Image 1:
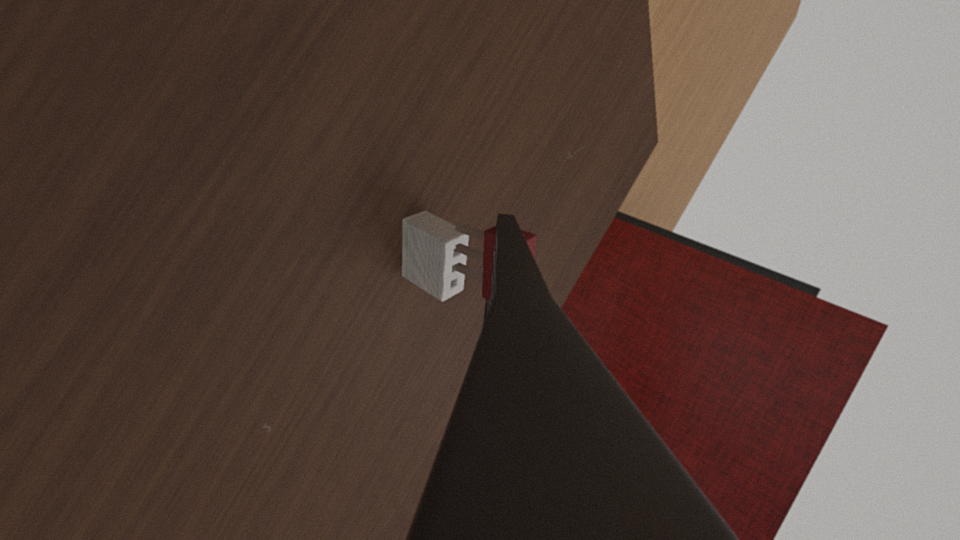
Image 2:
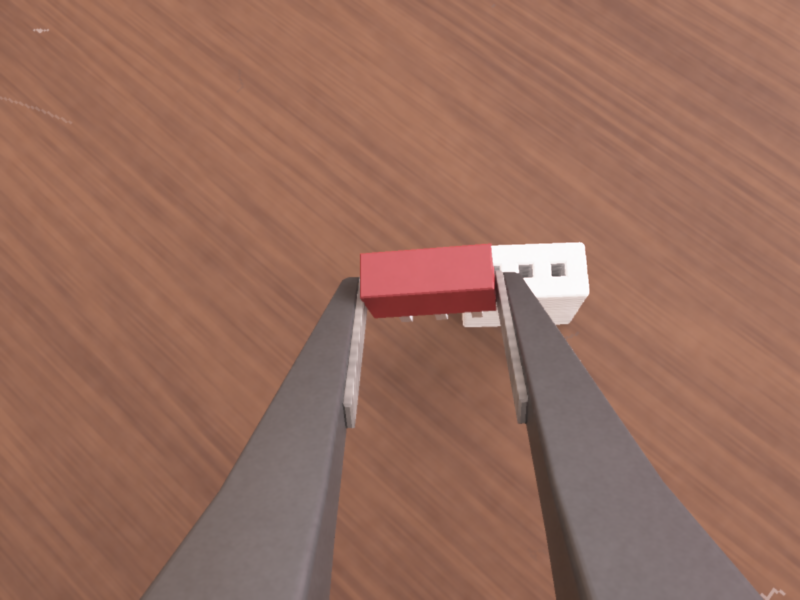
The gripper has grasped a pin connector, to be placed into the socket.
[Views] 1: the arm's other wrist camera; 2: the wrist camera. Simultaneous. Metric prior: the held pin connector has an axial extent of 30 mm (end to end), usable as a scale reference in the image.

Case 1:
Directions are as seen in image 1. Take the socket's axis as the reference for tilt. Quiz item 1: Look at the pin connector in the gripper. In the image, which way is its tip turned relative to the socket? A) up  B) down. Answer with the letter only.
B

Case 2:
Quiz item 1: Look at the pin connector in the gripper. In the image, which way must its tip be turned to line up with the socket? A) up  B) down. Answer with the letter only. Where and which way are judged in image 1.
A

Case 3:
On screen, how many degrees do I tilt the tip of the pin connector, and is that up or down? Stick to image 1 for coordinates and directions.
5°, up

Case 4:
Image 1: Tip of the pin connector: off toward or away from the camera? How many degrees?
Away, 4°

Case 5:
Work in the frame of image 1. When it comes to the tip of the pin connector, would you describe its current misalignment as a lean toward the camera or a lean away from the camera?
Away

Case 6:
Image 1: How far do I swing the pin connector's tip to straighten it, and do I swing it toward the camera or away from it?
4°, toward the camera

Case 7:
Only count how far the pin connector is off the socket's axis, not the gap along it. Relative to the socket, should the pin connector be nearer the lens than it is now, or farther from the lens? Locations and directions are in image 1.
Farther

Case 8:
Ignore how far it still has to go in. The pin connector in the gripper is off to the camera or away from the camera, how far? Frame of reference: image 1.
To the camera, 24.6 mm.

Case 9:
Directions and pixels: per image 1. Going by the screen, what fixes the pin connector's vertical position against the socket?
Bring it lower
